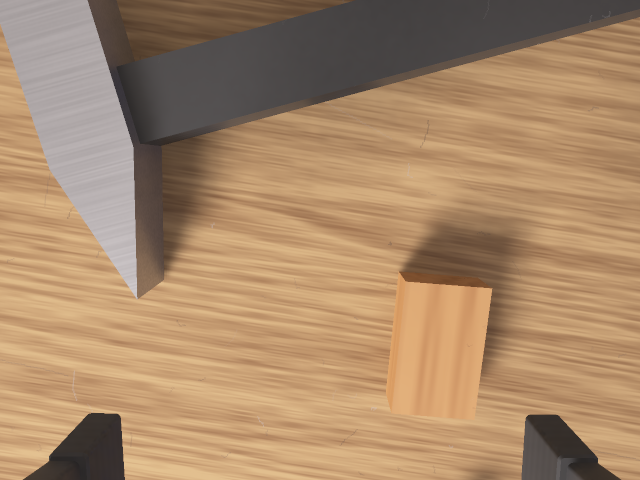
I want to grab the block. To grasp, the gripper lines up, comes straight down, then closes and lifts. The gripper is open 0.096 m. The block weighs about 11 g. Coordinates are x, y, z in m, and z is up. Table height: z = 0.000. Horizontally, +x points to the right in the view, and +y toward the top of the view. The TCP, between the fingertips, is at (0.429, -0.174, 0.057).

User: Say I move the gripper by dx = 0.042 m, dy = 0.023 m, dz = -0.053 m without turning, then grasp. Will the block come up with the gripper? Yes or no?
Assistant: Yes

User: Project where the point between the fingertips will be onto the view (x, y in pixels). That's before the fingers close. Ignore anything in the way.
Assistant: (446, 303)

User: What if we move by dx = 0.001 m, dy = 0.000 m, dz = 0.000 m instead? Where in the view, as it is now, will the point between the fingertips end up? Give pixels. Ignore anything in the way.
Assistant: (328, 455)

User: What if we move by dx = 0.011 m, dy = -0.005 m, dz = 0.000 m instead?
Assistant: (366, 473)

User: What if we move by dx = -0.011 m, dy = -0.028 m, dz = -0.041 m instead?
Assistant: (289, 460)

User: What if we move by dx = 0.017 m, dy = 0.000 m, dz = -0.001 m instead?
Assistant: (392, 453)
